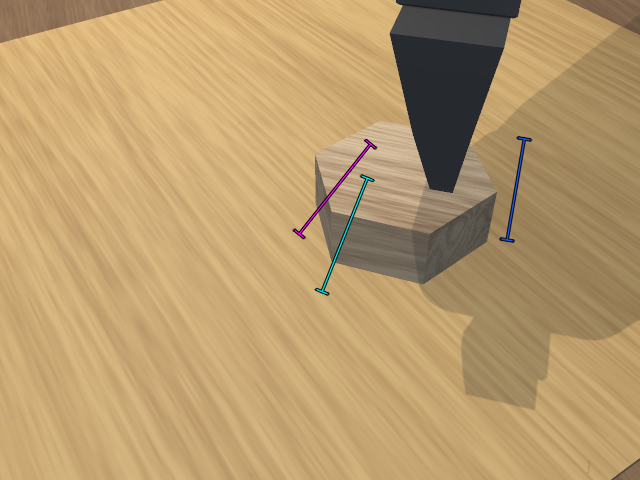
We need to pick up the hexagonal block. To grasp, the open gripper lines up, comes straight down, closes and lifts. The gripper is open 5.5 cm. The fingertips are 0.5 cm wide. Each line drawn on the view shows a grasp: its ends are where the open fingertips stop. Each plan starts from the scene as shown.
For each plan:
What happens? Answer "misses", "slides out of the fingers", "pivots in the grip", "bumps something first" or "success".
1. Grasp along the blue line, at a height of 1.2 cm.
misses
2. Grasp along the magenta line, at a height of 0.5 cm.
slides out of the fingers
